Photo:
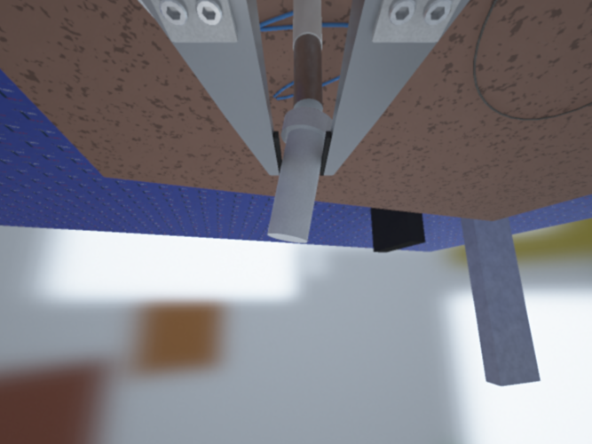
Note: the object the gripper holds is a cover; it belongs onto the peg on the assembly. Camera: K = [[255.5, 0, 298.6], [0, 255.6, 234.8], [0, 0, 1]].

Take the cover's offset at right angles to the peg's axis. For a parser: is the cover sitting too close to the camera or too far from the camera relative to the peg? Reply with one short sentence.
It is too close to the camera.
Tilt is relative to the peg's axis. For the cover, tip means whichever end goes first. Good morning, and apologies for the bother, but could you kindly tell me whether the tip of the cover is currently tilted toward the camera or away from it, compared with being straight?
Toward
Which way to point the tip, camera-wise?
Away from the camera.
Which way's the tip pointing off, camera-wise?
Toward the camera.
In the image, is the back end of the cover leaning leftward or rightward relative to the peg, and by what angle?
Leftward, 10°
